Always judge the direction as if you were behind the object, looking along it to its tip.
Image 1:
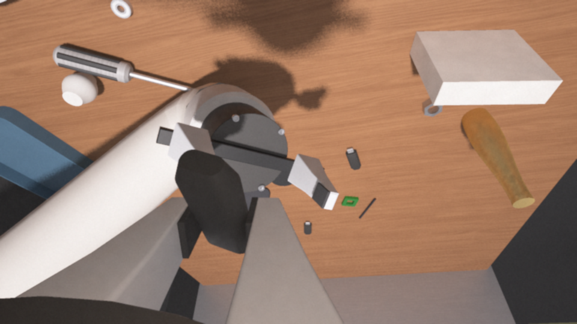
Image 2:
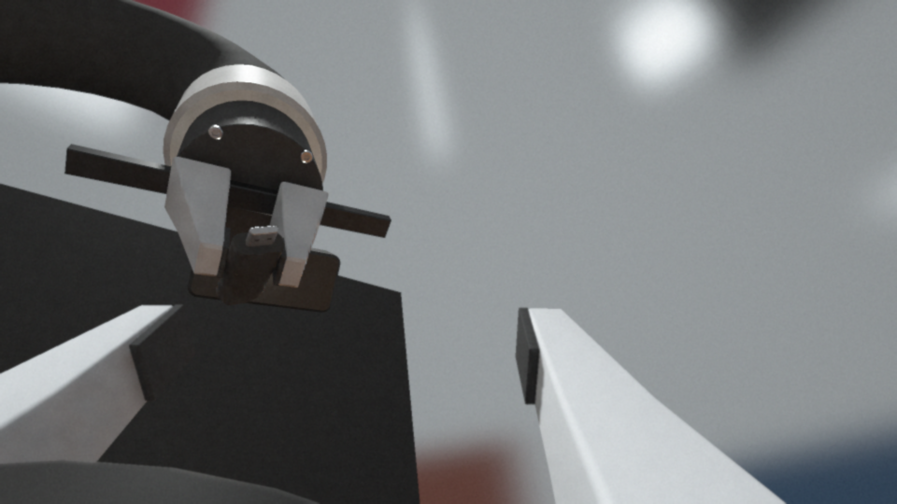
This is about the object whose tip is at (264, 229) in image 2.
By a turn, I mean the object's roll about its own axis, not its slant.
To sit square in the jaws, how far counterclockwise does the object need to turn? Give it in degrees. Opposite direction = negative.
19
